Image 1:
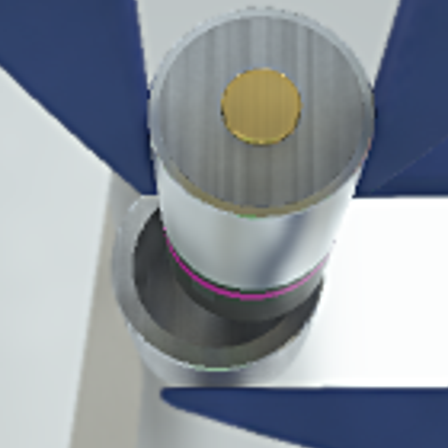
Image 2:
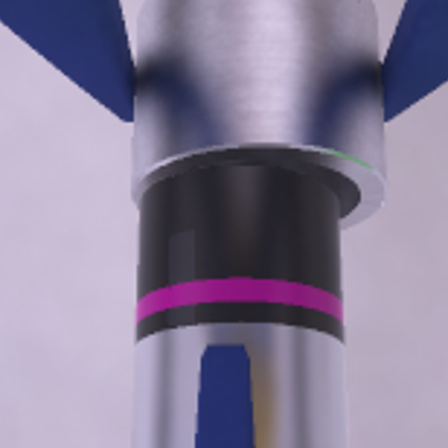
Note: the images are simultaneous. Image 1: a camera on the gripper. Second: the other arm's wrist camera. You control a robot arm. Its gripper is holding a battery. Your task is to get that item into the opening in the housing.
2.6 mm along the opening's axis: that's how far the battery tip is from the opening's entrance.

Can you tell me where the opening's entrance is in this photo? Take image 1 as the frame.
(217, 264)
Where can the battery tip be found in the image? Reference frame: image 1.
(248, 243)
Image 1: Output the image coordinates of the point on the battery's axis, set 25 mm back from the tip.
(253, 187)
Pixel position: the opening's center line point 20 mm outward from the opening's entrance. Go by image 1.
(216, 225)
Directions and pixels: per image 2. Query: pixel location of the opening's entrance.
(259, 200)
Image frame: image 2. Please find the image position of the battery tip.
(238, 204)
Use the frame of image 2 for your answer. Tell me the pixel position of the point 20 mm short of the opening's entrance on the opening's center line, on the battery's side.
(260, 343)
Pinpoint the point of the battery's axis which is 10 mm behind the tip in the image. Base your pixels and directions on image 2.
(239, 277)
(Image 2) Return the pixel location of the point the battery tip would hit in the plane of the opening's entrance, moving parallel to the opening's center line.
(238, 186)
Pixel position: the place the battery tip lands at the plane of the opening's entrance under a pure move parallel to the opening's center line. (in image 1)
(247, 248)
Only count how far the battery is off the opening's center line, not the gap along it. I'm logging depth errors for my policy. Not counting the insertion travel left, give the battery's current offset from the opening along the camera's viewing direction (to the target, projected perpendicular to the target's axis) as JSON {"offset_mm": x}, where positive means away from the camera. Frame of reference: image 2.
{"offset_mm": -5.0}
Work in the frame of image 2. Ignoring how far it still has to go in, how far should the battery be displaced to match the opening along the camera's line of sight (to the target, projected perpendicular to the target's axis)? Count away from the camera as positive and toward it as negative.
+5.0 mm
